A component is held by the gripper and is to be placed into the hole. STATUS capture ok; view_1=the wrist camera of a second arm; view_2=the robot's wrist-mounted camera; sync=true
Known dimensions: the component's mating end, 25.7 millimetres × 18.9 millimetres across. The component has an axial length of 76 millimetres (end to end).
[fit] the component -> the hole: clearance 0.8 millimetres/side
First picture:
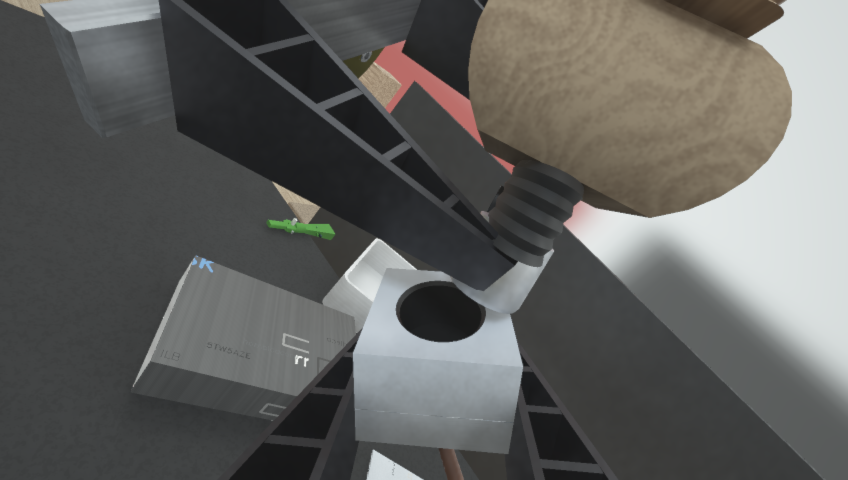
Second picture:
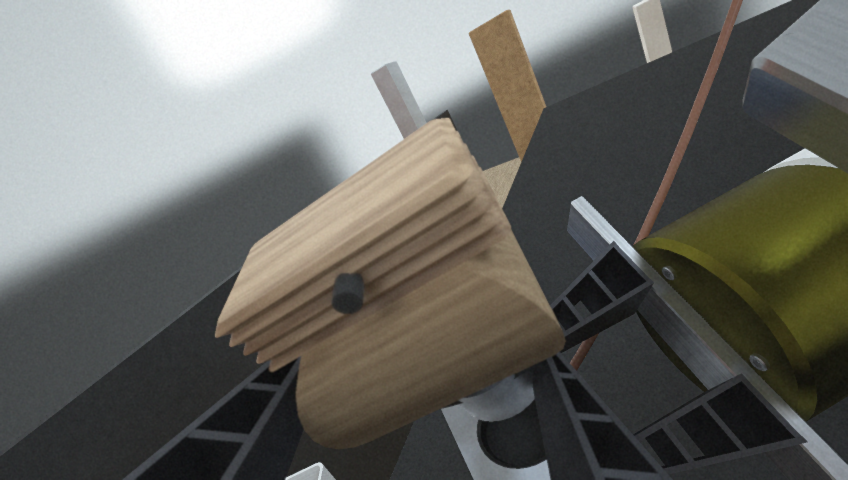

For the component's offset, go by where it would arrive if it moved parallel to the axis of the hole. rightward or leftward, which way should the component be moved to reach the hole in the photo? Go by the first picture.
leftward
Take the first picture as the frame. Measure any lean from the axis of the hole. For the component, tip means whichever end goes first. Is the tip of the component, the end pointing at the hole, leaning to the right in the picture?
No
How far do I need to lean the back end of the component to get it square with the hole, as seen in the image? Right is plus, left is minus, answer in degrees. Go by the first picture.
-23°
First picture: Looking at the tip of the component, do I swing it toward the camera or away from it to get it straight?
Away
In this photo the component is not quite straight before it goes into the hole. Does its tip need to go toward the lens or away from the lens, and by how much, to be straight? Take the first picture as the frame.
Away from the lens, 11°
